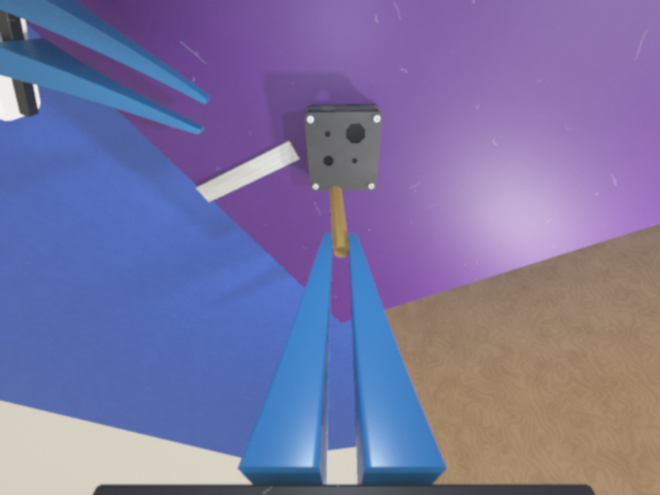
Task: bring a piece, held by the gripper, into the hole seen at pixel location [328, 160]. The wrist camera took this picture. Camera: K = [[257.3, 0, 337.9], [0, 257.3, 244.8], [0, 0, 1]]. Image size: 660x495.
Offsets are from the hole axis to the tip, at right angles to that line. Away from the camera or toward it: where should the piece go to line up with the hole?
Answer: Away from it
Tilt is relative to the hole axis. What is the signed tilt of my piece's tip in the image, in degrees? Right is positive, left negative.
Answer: -3.2°
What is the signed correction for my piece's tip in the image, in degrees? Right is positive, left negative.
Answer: 3.2°
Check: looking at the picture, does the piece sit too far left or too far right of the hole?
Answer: Too far right
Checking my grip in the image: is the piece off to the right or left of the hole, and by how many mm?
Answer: Right, 7.3 mm
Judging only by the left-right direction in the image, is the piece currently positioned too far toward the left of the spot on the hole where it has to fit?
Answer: No
